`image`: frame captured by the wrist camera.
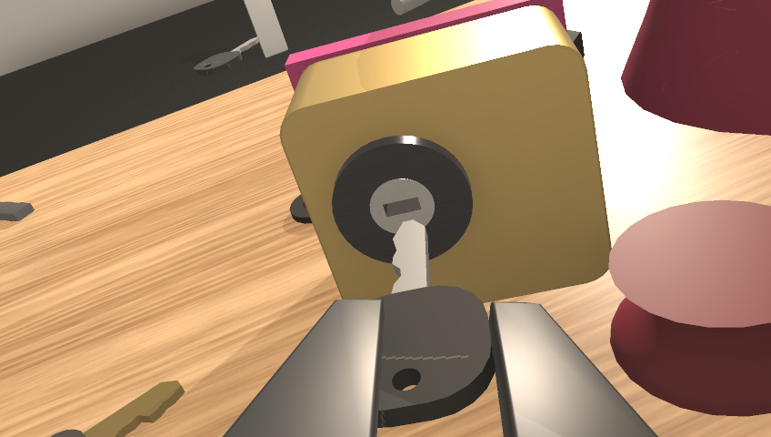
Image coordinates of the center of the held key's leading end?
[409, 225]
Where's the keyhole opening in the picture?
[402, 207]
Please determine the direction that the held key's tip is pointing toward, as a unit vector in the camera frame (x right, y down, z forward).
[0.03, -0.52, 0.85]
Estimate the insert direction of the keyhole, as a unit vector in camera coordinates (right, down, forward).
[0.04, -0.52, 0.85]
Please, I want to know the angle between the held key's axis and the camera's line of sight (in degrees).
33
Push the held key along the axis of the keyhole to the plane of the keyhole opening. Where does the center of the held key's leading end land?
[409, 212]
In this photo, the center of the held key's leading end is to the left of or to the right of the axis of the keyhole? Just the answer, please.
Right
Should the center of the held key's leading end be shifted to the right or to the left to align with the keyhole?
Left
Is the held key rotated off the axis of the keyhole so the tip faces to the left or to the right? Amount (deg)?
0 degrees
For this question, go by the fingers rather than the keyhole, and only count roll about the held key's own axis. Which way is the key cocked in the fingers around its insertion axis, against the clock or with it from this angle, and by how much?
Against the clock, 15°
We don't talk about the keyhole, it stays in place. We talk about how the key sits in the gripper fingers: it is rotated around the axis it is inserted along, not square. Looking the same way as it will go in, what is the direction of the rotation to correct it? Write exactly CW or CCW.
CW
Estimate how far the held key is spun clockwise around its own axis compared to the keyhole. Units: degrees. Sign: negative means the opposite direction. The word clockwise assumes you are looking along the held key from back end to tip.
0
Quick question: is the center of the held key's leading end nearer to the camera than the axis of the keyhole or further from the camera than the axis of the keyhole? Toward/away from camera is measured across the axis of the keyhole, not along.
Further
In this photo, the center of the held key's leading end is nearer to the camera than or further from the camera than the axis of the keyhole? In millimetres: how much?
1 mm further
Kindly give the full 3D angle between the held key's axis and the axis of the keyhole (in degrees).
0
